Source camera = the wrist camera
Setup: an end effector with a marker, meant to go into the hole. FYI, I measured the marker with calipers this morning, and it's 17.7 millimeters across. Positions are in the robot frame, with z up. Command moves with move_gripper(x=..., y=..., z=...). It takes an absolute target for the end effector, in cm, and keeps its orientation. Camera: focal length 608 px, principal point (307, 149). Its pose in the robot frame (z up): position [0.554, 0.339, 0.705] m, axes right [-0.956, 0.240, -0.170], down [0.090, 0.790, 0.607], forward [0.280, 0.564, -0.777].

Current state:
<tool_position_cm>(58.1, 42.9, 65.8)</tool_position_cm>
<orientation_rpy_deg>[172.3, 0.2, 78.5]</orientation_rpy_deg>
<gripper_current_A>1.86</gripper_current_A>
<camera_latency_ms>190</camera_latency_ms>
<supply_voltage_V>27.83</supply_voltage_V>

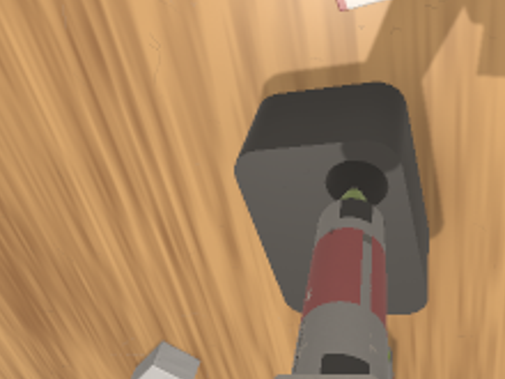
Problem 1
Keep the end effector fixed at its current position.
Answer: move_gripper(x=58.1, y=42.9, z=65.8)
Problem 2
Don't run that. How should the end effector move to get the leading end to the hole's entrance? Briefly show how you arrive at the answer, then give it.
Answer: Now at (58.1, 42.9, 65.8)
Move by (0.0, 0.1, -0.2)
x: 58.1 + 0.0 = 58.1
y: 42.9 + 0.1 = 43.0
z: 65.8 - 0.2 = 65.6
Answer: move_gripper(x=58.1, y=43.0, z=65.6)
